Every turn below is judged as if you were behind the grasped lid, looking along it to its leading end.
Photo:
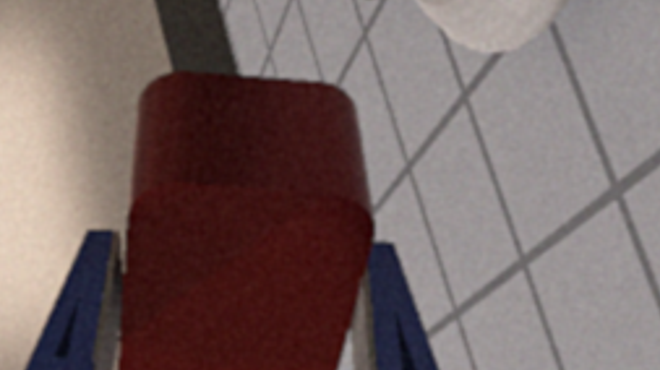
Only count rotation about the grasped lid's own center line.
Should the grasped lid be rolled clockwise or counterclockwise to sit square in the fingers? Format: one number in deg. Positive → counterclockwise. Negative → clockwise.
+5
